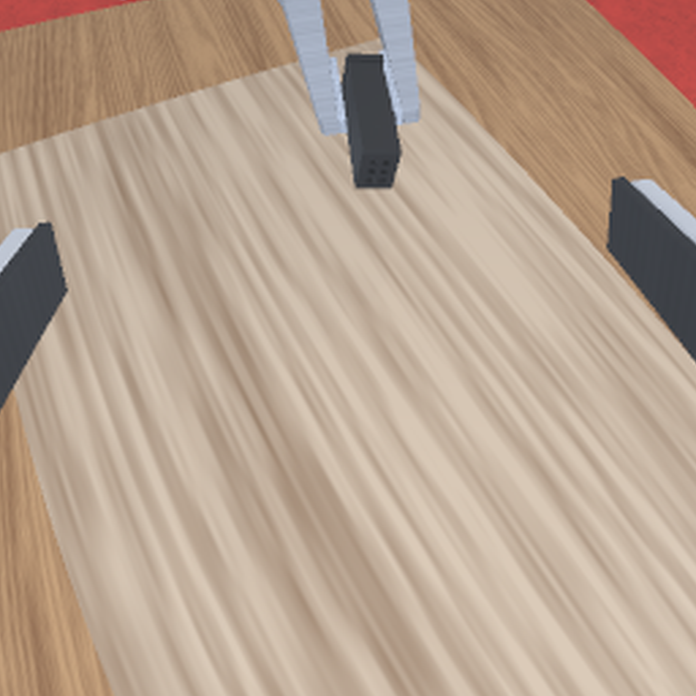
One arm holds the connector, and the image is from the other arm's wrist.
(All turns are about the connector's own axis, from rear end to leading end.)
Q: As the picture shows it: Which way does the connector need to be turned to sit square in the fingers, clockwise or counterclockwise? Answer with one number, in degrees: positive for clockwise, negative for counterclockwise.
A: -14
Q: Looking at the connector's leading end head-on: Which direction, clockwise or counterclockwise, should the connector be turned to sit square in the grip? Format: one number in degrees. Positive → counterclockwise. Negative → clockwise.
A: 14
